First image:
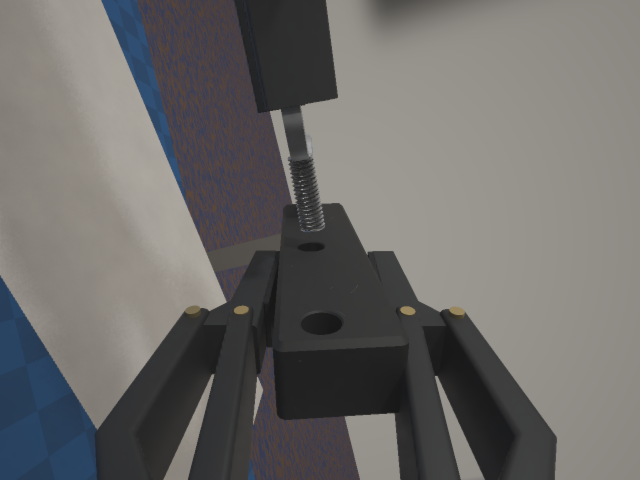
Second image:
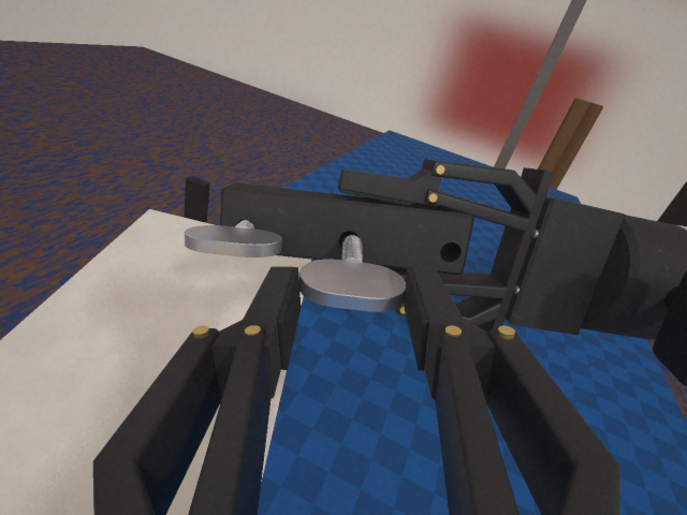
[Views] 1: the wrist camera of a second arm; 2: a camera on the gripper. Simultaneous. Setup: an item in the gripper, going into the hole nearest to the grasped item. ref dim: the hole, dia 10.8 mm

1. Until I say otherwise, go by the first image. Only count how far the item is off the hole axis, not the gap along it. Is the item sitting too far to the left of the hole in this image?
No
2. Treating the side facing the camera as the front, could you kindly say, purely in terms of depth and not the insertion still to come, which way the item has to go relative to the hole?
Toward the back
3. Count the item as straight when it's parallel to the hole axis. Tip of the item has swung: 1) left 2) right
2
